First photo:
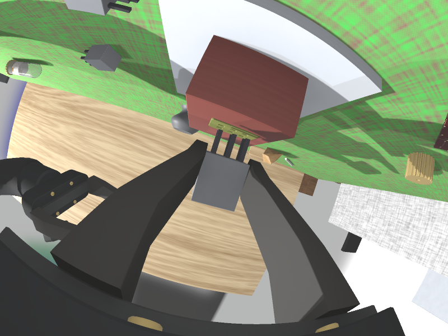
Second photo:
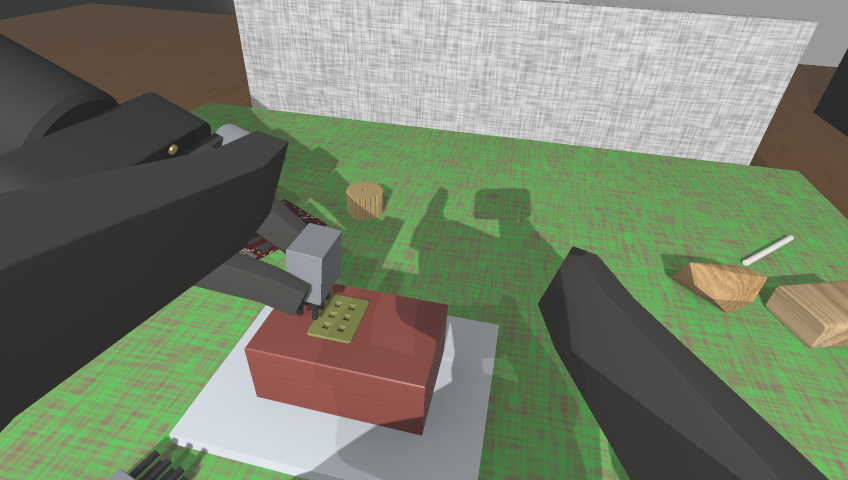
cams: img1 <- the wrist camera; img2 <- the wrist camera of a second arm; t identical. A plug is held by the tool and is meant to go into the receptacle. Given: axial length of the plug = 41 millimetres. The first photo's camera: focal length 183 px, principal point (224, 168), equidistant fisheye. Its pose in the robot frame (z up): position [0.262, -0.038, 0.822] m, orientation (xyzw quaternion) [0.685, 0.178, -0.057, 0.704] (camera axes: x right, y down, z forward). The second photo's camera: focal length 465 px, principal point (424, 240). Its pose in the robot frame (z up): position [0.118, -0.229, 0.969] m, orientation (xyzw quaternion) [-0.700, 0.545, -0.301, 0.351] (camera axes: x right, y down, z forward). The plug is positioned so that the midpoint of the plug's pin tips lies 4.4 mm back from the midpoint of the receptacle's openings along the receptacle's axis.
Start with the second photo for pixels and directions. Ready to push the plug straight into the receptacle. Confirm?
Not yet. Tilt the plug's rear end 6° left, pivoting on its tip. Shift the plug 12.0 mm right and 5.5 mm closer to the camera. Then guide it straight in.
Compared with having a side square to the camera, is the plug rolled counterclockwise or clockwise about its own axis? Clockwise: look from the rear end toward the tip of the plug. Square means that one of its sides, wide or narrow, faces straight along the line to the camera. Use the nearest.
Clockwise
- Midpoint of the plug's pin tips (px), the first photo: (233, 134)
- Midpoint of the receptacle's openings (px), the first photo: (232, 131)
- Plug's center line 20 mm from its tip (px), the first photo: (222, 167)
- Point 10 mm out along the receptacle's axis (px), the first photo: (226, 145)
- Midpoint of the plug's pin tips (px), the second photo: (314, 305)
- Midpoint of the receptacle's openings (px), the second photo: (339, 316)
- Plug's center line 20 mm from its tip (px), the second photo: (314, 275)
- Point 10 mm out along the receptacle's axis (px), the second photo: (338, 301)
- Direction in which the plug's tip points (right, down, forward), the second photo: [-0.14, 0.82, 0.55]
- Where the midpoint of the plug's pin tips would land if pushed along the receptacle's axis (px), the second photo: (314, 312)
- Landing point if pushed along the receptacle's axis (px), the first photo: (235, 127)
